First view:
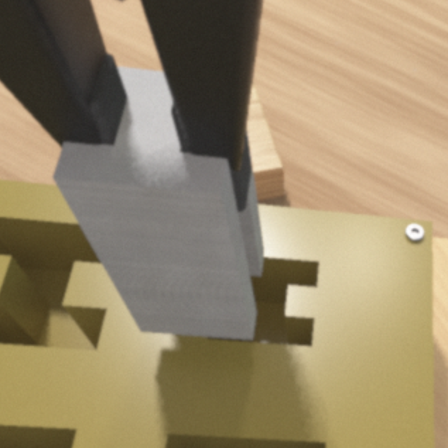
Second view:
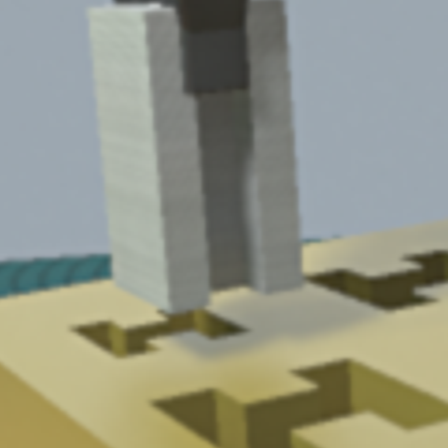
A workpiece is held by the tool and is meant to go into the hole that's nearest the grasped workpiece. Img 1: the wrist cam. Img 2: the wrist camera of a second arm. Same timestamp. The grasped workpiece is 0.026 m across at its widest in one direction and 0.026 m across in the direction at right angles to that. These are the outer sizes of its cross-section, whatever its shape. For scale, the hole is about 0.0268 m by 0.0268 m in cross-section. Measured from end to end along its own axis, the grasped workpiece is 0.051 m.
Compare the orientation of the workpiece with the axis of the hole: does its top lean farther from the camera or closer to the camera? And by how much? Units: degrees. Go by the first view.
0.0 degrees
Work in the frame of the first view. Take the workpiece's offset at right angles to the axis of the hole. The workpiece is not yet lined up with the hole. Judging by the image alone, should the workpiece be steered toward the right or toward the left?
Toward the right
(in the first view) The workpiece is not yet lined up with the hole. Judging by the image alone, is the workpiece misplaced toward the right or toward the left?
Toward the left
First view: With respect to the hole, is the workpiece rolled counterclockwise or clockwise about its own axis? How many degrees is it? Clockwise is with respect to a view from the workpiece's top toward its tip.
0.0 degrees
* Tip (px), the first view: (205,289)
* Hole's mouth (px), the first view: (265,298)
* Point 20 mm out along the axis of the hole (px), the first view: (258,253)
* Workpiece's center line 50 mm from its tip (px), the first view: (153,129)
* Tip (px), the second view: (207,286)
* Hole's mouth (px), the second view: (158,329)
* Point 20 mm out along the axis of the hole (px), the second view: (149,226)
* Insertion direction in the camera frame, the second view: [0.07, 0.97, 0.22]
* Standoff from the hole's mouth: 10.0 mm
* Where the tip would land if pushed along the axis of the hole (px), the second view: (211,339)
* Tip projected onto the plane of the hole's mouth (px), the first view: (212,310)
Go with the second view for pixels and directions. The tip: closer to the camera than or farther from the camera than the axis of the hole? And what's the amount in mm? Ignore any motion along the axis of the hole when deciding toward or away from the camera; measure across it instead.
Closer, 10.4 mm
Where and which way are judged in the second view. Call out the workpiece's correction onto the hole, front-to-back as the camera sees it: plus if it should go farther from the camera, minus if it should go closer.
+10.4 mm
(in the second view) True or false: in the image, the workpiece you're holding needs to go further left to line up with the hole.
True
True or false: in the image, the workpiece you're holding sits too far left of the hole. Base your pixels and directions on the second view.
False
